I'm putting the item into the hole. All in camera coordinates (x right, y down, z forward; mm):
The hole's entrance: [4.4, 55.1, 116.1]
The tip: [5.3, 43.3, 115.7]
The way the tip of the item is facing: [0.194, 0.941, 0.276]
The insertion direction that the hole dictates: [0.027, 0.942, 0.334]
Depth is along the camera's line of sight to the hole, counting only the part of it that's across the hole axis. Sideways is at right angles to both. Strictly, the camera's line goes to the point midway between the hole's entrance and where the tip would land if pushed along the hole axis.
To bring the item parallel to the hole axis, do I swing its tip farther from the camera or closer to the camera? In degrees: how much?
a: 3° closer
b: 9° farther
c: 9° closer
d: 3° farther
d
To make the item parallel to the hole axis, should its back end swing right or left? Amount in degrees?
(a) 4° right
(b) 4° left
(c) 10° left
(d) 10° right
d
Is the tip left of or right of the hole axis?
right
